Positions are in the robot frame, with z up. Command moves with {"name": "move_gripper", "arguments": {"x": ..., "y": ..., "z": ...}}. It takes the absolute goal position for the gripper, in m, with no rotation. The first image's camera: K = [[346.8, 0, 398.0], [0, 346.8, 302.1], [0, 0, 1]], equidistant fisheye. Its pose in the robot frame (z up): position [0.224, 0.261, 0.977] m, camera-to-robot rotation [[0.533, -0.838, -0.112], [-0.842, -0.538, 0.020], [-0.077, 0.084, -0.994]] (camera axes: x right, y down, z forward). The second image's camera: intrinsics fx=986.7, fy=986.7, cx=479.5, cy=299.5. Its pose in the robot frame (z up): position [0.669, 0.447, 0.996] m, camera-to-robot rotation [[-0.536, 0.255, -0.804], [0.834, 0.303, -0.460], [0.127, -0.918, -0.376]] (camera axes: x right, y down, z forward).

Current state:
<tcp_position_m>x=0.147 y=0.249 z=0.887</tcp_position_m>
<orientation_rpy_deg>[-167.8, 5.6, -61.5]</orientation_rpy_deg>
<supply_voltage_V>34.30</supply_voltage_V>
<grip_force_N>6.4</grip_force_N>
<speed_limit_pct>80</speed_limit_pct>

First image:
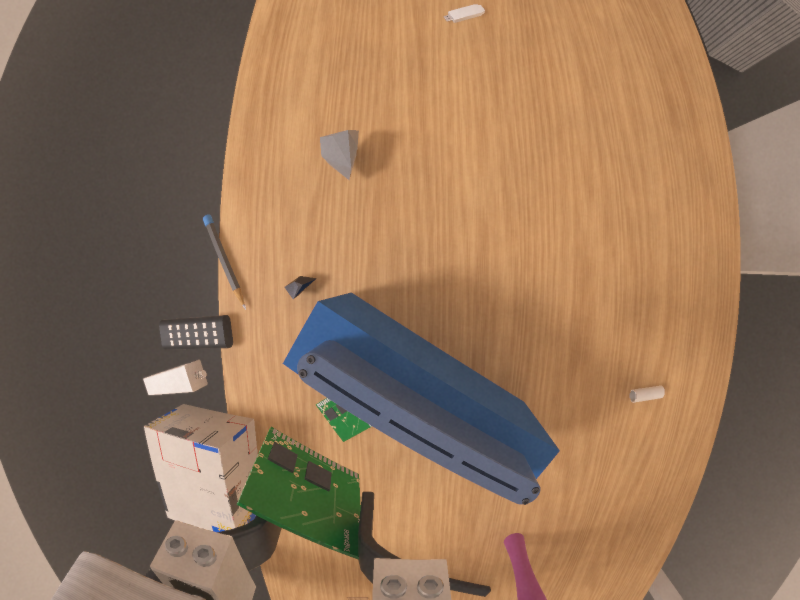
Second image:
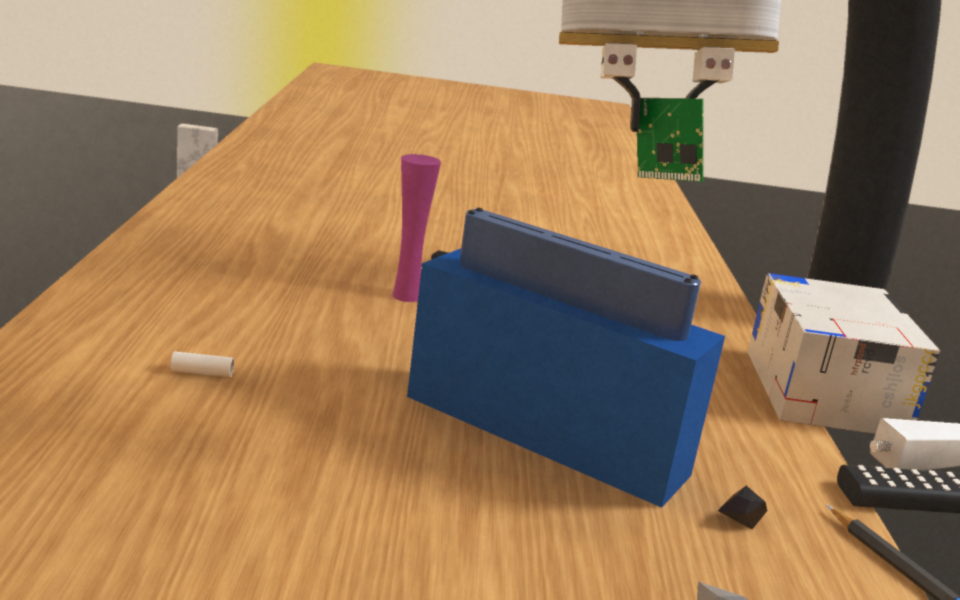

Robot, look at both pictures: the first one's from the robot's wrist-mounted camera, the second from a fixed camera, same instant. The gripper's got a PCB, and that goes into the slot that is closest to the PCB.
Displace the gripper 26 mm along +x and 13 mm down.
{"name": "move_gripper", "arguments": {"x": 0.173, "y": 0.249, "z": 0.874}}
